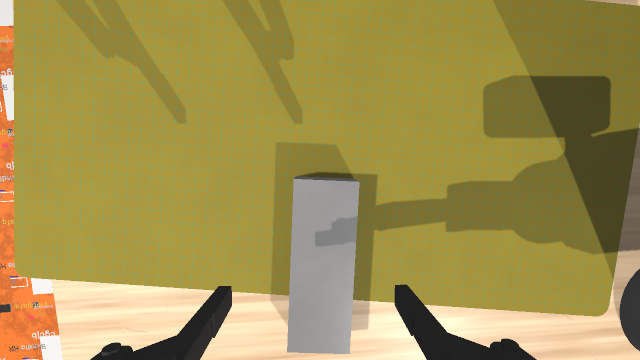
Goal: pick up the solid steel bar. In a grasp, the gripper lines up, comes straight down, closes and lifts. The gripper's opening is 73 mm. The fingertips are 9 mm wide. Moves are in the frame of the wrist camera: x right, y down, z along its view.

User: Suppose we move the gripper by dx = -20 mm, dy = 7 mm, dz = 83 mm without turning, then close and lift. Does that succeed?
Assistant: No.
